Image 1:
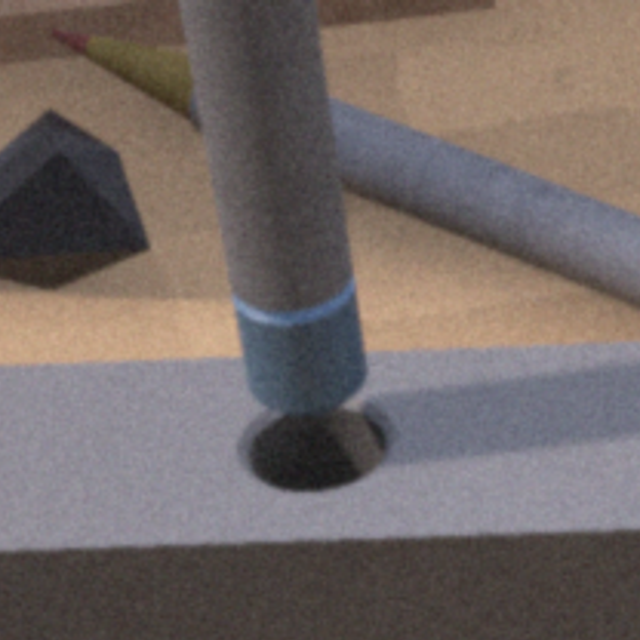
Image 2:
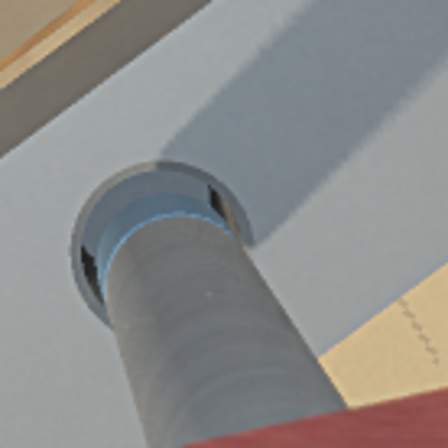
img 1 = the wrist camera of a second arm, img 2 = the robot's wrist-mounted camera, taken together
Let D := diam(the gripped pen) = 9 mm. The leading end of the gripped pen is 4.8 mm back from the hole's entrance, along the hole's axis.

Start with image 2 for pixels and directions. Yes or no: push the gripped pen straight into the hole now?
Yes. It's lined up and straight, so guide it straight in.
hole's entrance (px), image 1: [316, 442]
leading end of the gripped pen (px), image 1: [309, 387]
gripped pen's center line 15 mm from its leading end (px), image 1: [281, 215]
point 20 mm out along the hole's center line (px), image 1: [280, 216]
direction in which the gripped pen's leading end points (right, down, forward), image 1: [0.06, 0.69, 0.72]
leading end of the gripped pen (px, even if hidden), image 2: [166, 261]
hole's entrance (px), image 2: [162, 252]
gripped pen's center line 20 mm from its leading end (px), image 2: [197, 327]
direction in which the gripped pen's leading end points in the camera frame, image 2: [0.02, 0.01, 1.00]
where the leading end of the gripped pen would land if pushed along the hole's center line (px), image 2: [160, 247]
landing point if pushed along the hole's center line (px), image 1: [317, 439]
